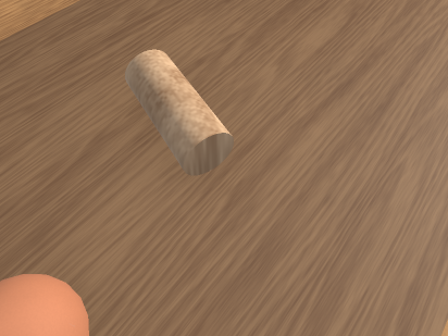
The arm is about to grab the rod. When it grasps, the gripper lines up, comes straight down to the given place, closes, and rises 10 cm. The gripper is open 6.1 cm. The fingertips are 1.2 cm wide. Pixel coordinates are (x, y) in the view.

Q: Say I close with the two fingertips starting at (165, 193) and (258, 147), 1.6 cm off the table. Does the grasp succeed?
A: No
